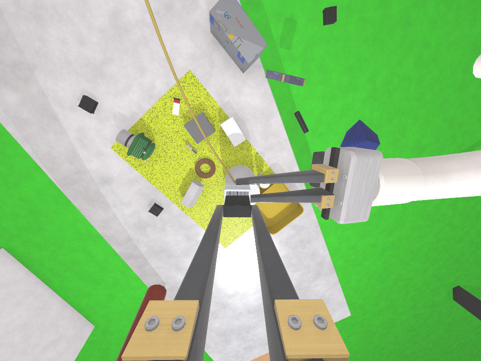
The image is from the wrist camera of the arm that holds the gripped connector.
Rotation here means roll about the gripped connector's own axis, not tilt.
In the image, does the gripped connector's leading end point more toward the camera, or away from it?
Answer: Away
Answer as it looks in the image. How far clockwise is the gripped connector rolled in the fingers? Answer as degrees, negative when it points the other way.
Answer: 0
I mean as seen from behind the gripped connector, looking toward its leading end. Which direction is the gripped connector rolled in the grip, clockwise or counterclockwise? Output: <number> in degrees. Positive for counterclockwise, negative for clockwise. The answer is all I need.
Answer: 0
